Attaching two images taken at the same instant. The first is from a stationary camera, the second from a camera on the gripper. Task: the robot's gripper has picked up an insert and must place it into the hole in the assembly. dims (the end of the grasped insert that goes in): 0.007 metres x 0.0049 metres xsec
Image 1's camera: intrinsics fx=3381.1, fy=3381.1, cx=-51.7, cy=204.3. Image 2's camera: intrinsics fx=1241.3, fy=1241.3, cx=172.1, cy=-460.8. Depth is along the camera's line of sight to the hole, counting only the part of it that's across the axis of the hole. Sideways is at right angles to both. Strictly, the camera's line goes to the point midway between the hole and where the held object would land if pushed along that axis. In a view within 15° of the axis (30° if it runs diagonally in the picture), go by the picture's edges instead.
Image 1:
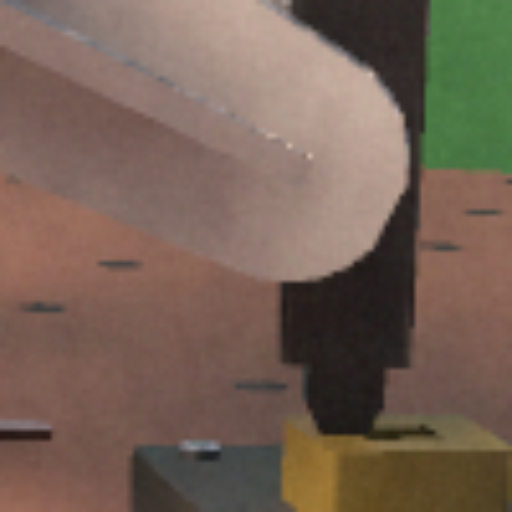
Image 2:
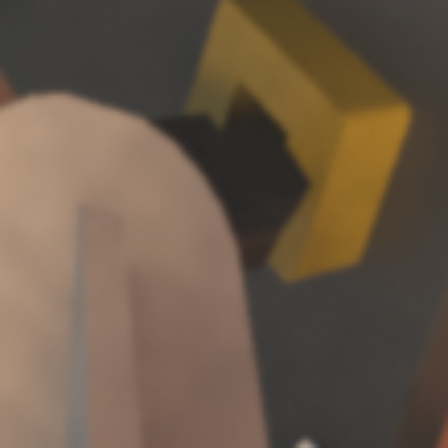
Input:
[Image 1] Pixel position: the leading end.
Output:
(341,432)

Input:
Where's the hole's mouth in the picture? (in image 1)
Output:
(397,432)

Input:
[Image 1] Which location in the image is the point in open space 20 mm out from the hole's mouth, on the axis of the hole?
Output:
(406,216)

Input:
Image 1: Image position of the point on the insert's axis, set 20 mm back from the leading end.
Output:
(350,215)

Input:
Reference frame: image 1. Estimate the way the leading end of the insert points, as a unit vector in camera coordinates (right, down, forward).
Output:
[-0.03, 0.99, 0.14]

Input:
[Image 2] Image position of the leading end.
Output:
(291,175)

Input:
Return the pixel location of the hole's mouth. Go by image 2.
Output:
(254,132)

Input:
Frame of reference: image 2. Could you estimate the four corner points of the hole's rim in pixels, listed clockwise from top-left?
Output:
(238,78), (289,134), (270,189), (221,131)

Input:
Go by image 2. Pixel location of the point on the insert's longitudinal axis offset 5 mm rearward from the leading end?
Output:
(245,184)

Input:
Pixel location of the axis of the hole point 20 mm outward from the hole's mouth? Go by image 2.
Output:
(54,166)

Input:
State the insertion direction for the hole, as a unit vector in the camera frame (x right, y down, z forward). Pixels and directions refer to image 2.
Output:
[0.80, 0.15, 0.59]

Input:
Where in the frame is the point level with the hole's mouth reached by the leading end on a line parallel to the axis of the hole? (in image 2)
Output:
(293,175)

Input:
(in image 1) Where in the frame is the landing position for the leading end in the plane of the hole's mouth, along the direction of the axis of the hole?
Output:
(341,433)

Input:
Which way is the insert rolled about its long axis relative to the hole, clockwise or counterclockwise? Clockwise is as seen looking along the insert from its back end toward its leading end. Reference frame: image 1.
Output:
clockwise

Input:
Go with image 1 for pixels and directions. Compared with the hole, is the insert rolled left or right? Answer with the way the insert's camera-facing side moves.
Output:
left

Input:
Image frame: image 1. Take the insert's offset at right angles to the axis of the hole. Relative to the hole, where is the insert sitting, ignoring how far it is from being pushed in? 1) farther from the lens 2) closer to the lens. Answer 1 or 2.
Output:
2

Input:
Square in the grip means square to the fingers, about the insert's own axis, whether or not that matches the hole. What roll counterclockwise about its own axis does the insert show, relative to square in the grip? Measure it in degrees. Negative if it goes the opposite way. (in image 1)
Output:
+9

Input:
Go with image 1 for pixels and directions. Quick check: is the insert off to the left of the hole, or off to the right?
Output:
It's off to the left.

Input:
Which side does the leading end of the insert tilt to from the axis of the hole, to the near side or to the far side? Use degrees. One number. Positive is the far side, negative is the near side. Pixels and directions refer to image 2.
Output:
0
